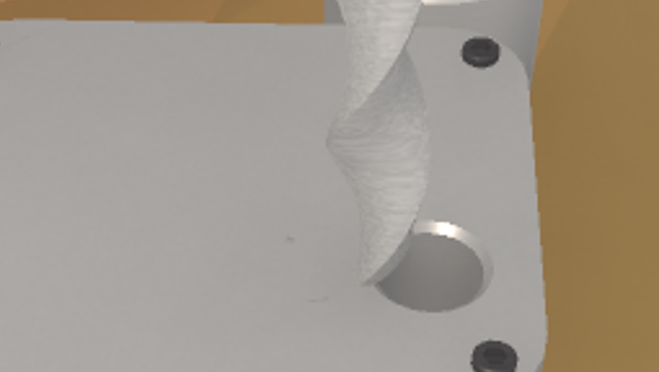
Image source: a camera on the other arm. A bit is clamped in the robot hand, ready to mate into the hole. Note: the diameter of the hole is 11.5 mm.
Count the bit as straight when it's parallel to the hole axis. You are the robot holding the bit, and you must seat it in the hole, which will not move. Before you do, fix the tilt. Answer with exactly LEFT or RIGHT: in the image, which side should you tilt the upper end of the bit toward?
RIGHT

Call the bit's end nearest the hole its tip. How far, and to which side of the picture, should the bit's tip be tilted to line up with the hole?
4° to the left

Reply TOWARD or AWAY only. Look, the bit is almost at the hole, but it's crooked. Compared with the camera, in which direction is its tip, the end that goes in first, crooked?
AWAY

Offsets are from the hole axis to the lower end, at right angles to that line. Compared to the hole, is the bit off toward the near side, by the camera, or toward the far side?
Toward the near side, 2.5 mm.

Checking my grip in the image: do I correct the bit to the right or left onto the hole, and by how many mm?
Right, 4.9 mm

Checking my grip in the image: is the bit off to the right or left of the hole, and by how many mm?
Left, 4.9 mm

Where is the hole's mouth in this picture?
(429, 265)

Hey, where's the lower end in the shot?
(383, 251)

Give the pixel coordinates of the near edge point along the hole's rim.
(427, 305)

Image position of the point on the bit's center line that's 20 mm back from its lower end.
(377, 119)

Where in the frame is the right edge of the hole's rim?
(484, 269)

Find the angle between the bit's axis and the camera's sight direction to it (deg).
38°

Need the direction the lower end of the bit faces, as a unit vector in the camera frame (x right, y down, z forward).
[0.14, 0.61, 0.78]

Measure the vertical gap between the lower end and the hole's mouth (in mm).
4.3 mm

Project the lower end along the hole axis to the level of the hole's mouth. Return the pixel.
(381, 278)

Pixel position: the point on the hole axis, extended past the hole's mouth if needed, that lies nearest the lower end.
(432, 237)
